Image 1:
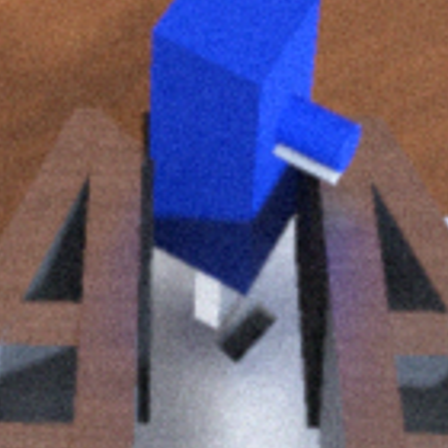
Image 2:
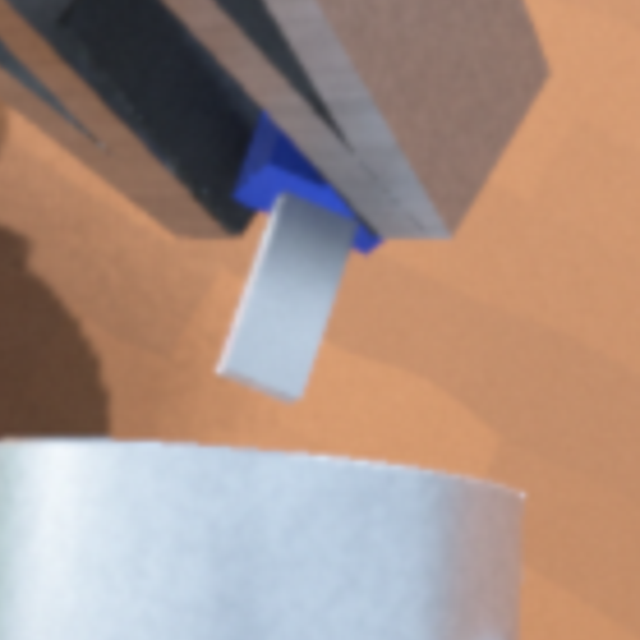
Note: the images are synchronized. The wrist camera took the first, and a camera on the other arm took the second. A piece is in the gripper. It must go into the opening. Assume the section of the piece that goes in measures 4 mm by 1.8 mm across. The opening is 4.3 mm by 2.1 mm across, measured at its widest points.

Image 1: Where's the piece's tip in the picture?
x=219, y=300
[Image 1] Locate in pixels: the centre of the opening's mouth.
x=246, y=331
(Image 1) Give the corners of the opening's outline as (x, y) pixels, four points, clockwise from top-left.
x=256, y=297, x=278, y=319, x=235, y=365, x=214, y=342
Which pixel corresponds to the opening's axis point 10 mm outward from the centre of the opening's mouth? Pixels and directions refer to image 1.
x=241, y=296
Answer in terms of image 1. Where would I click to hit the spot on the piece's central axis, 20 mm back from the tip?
x=229, y=132
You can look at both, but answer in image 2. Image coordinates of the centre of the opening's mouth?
x=260, y=478
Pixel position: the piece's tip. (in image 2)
x=258, y=386
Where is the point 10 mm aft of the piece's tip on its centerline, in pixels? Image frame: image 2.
x=322, y=198
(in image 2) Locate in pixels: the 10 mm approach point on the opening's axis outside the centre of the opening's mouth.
x=273, y=265
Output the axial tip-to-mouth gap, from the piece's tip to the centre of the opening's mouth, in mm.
4
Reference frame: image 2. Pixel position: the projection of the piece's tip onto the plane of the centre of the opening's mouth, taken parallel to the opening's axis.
x=252, y=481
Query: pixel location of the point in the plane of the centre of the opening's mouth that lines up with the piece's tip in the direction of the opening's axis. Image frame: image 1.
x=222, y=316
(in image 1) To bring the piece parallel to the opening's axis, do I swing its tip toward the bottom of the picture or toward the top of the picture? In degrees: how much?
16° up
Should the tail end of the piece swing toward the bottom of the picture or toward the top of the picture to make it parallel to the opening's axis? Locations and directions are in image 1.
down
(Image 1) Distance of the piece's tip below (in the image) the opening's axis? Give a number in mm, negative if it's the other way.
-1
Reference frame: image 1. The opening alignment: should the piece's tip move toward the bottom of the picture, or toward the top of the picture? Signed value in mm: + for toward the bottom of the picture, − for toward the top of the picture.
1
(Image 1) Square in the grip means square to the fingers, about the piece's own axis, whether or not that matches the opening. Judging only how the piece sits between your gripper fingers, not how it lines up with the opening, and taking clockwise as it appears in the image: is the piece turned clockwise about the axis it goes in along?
Yes
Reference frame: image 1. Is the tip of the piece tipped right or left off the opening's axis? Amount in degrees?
4° left
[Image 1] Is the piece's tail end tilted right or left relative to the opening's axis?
right
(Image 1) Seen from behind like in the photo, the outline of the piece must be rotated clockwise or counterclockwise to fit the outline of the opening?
clockwise
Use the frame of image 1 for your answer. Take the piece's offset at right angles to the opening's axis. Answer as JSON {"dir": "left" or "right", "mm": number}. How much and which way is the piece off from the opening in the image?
{"dir": "left", "mm": 2}
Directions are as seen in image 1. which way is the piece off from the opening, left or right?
left
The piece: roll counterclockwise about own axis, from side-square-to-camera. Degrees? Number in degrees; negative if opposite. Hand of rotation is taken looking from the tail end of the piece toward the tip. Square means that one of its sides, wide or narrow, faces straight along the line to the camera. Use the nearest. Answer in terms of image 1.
-26
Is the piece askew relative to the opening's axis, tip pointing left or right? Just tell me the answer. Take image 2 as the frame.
left
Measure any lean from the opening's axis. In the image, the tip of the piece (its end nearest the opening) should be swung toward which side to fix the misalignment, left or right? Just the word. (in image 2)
right
